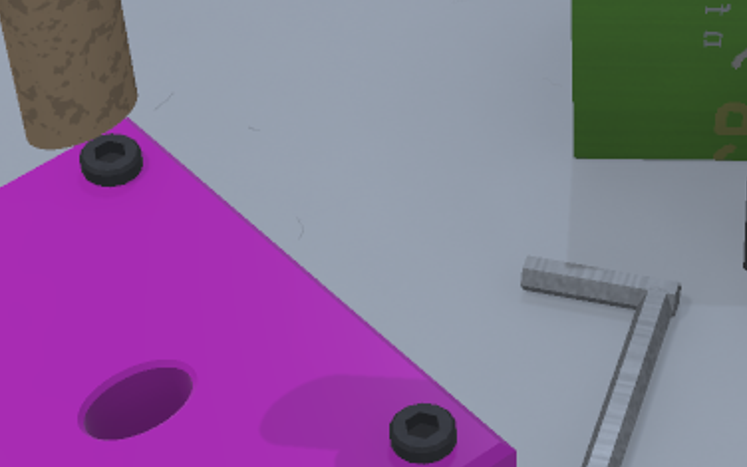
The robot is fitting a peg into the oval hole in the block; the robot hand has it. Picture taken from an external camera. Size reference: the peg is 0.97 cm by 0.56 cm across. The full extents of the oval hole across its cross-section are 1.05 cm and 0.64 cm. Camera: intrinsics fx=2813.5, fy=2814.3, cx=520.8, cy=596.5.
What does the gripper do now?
It's lined up and straight, so slide it straight in.
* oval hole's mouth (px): [137, 399]
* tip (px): [82, 115]
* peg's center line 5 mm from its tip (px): [72, 64]
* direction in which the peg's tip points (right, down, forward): [0.03, 0.62, 0.78]

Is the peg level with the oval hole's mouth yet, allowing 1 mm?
no
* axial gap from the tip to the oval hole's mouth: 31.9 mm
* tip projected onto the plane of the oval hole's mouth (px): [137, 399]
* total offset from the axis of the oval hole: 0.0 mm
